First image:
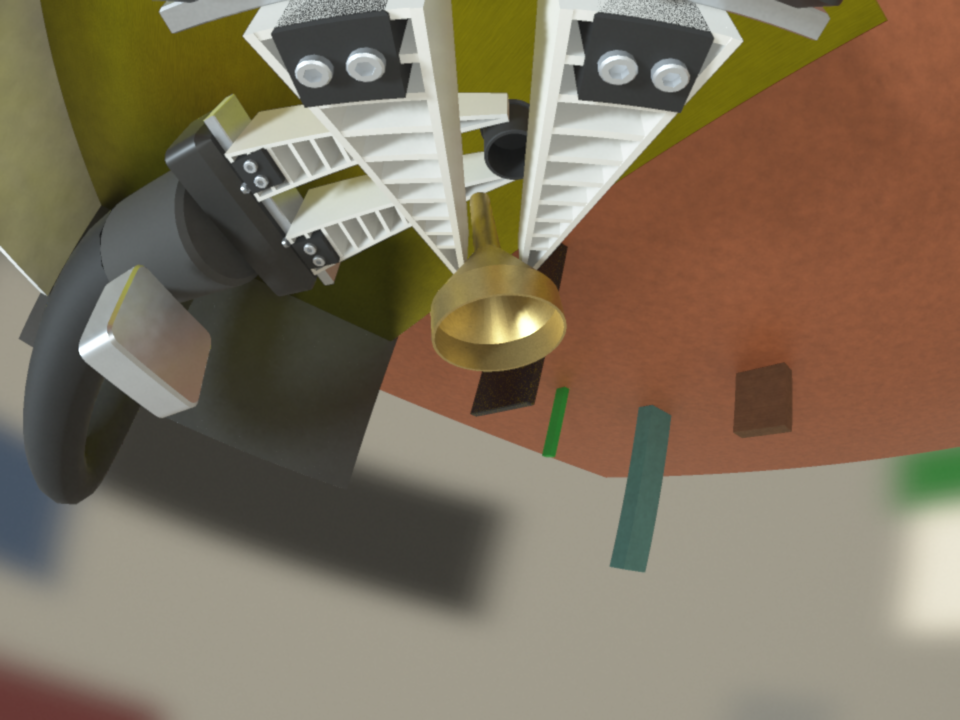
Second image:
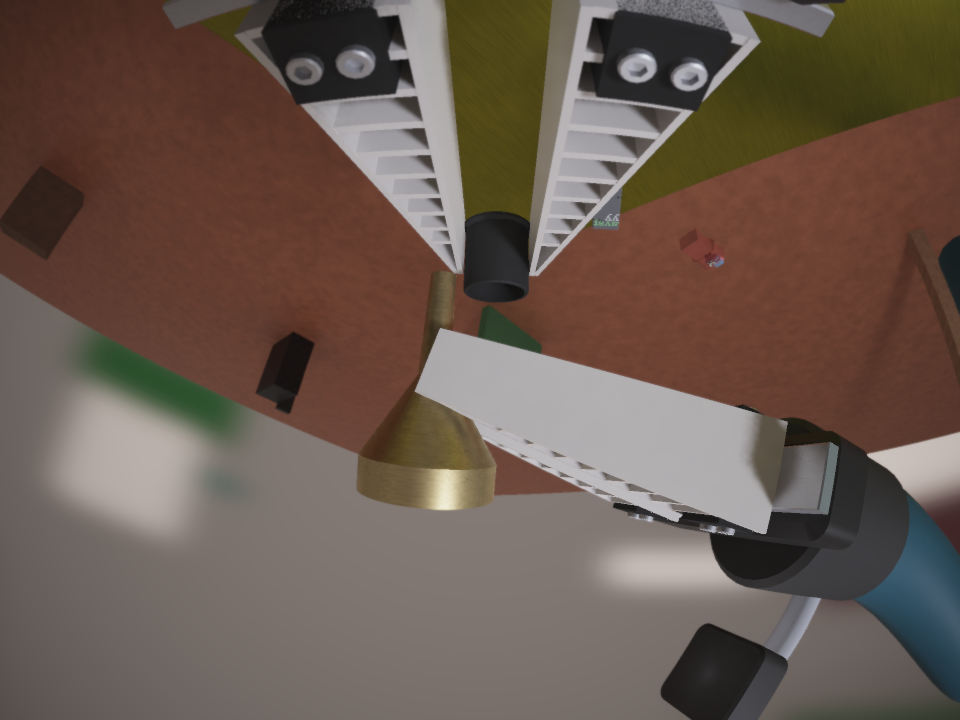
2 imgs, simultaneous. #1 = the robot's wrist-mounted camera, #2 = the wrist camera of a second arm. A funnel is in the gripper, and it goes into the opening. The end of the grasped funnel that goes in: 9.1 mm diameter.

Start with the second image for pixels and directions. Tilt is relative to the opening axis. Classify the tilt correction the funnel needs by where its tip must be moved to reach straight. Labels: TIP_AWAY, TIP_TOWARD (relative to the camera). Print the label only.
TIP_AWAY
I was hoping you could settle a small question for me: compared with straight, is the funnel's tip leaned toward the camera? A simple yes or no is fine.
Yes
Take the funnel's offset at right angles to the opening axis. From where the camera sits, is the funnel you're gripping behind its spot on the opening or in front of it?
In front
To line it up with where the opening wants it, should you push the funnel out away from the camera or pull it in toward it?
Push out
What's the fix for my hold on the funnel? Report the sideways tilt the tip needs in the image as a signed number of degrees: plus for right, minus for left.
-3°
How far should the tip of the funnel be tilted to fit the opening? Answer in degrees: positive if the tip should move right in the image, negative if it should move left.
-3°
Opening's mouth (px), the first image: [514, 156]
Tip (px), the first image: [479, 199]
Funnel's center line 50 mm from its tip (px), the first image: [494, 302]
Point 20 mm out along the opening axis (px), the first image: [517, 188]
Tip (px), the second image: [443, 274]
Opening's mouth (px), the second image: [495, 292]
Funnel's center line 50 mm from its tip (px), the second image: [428, 448]
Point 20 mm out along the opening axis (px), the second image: [494, 353]
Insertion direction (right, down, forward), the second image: [0.03, -0.98, 0.19]
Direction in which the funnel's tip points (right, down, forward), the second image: [0.08, -0.99, 0.10]
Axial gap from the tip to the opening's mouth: 0.5 mm
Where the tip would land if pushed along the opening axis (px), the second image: [443, 273]
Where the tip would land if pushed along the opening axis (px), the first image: [479, 198]
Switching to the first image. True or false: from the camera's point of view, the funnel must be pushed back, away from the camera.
False
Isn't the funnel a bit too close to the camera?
No
